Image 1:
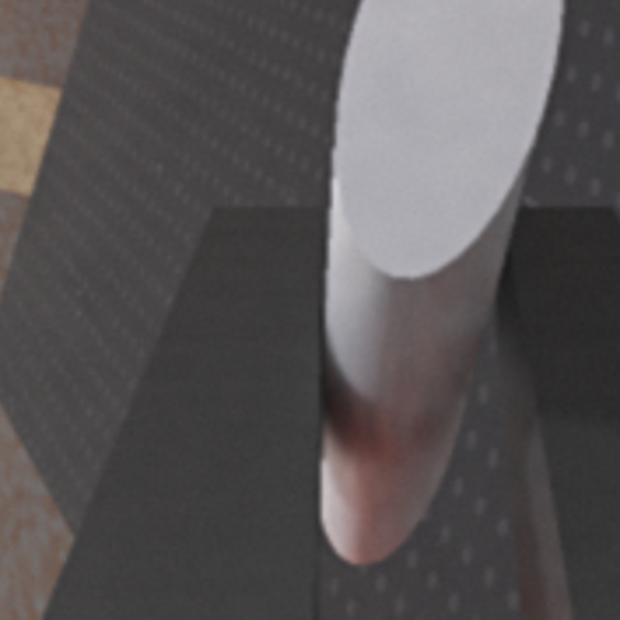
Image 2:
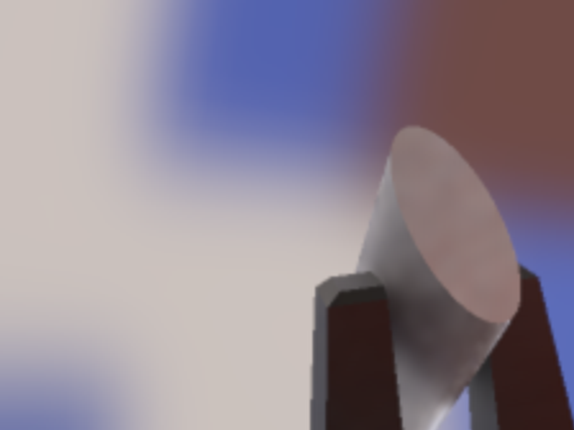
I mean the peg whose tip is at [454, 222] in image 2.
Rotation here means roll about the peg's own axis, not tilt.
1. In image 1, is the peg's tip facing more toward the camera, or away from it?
Away
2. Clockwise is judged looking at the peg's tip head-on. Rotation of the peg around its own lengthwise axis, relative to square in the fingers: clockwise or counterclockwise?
Counterclockwise
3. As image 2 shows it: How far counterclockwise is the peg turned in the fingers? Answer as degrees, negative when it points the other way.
15
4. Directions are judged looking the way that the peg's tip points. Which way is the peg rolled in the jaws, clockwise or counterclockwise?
Clockwise
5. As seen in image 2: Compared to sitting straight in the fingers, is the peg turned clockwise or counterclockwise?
Counterclockwise
